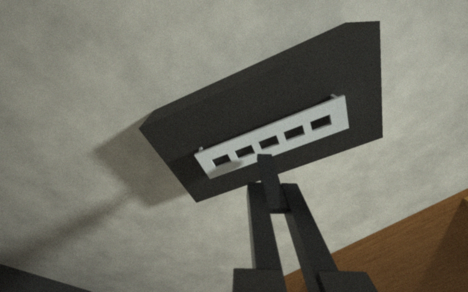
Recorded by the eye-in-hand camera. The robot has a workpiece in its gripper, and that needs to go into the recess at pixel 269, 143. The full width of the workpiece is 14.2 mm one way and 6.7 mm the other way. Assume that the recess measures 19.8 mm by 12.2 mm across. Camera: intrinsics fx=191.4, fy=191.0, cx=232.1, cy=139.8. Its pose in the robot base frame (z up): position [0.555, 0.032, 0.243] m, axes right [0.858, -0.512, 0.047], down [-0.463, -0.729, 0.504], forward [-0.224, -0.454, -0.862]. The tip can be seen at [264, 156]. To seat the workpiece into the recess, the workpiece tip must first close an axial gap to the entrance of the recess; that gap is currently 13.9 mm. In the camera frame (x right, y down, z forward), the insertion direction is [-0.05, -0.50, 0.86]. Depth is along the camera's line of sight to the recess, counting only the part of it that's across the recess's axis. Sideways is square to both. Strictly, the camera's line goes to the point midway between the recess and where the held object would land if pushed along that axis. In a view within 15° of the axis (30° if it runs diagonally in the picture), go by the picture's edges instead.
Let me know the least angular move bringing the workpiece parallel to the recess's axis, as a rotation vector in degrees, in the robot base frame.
[0, 3, 0]
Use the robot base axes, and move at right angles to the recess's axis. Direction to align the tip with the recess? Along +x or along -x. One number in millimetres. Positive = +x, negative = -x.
+9.8
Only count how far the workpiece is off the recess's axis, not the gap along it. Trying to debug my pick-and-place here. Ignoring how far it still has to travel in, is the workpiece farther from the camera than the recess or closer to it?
Farther
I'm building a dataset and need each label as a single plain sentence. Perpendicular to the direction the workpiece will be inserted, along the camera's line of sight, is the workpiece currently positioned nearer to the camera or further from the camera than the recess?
It is positioned further from the camera.
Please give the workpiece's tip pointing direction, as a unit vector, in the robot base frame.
[0.05, -0.01, -1.00]
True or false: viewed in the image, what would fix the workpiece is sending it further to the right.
True
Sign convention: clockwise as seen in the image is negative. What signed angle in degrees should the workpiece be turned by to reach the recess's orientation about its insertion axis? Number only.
25
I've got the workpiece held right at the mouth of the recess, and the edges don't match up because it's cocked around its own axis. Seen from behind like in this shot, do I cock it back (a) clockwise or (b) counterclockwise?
b
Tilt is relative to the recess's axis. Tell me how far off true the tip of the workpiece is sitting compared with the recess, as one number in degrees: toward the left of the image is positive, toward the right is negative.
-3°
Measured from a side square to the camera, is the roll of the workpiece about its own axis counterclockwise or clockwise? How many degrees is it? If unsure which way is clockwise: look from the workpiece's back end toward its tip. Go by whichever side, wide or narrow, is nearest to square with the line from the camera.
Clockwise, 17°
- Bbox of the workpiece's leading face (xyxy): [257, 153, 271, 158]
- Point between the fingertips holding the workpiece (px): [270, 188]
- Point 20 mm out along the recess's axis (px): [273, 153]
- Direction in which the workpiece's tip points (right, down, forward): [0.00, -0.52, 0.85]
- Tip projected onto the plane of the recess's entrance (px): [261, 148]
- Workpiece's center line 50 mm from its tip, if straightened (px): [276, 193]
